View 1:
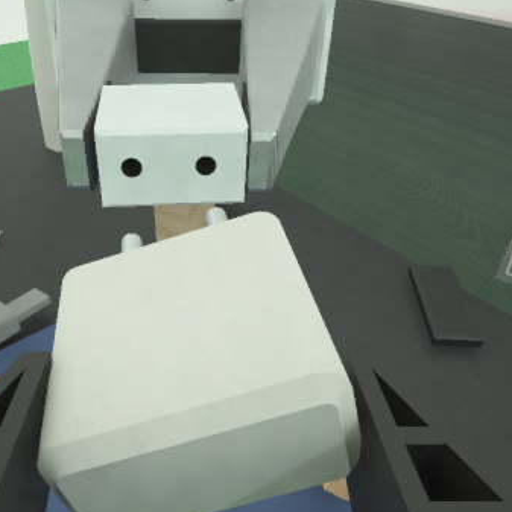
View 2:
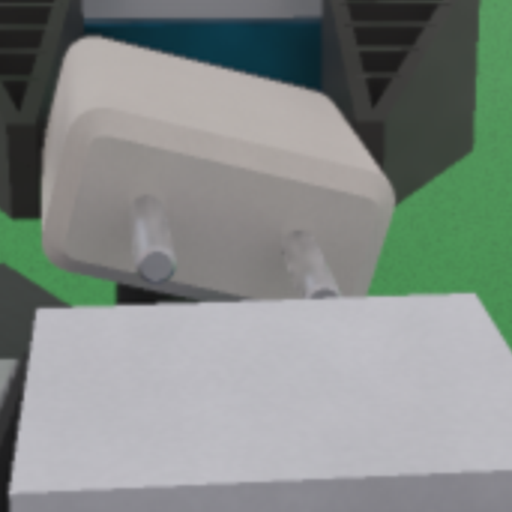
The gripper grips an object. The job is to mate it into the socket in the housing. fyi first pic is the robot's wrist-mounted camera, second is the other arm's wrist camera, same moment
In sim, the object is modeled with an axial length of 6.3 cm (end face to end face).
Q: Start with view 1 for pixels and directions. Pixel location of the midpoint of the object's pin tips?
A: [173, 228]

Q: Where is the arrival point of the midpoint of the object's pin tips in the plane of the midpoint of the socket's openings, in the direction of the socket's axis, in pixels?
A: [170, 167]

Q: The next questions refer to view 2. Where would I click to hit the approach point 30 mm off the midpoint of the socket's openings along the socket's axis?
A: [243, 281]

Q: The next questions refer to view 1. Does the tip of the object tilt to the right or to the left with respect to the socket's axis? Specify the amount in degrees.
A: 3 deg left

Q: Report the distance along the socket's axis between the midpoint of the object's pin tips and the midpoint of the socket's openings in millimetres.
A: 29.6 mm

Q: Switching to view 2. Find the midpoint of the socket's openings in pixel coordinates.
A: [269, 397]

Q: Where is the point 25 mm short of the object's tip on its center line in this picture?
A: [217, 211]

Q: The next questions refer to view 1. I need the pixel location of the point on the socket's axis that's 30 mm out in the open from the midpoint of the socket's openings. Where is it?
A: [171, 228]

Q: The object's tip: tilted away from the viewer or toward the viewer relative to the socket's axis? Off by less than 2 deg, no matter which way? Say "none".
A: none

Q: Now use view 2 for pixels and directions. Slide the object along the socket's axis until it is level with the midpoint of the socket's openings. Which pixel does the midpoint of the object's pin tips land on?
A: [266, 400]

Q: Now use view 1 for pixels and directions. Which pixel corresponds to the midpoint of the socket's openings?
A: [168, 166]

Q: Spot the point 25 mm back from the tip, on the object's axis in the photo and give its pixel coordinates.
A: [183, 298]

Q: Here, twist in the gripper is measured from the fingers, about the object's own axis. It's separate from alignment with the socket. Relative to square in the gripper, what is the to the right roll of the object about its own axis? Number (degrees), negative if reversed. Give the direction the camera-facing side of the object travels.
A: -16

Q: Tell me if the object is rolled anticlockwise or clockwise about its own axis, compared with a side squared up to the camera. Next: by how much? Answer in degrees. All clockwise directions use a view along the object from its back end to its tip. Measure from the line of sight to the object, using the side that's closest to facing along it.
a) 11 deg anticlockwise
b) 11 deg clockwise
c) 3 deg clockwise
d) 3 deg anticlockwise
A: a

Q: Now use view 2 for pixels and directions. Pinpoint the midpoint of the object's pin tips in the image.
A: [241, 284]

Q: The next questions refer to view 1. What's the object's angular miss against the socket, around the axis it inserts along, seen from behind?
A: 16 degrees counterclockwise

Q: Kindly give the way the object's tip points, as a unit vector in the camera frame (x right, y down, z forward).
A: [-0.11, -0.60, 0.80]
